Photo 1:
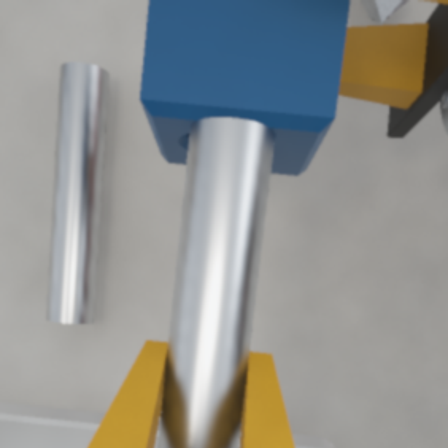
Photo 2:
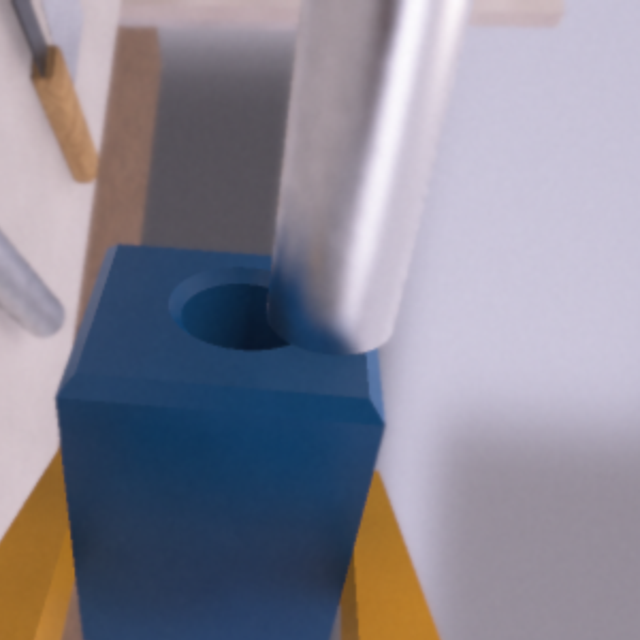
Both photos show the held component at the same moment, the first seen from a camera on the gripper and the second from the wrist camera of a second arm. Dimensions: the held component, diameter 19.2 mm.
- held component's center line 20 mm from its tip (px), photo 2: [352, 187]
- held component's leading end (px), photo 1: [232, 132]
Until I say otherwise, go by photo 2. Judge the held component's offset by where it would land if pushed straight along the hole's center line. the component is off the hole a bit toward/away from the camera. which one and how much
toward, 0.9 mm
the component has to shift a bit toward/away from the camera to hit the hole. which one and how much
away, 0.9 mm
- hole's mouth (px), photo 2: [245, 306]
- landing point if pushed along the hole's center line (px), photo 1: [232, 131]
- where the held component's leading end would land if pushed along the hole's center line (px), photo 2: [329, 318]
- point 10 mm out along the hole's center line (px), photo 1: [220, 188]
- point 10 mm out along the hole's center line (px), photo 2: [250, 245]
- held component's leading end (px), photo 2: [329, 317]
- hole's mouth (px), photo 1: [225, 146]
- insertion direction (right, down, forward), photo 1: [0.11, -0.99, -0.11]
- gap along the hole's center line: 0.2 mm
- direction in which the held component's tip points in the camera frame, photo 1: [0.11, -0.99, -0.11]
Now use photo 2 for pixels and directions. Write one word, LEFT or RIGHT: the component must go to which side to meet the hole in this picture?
LEFT
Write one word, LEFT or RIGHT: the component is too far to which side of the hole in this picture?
RIGHT
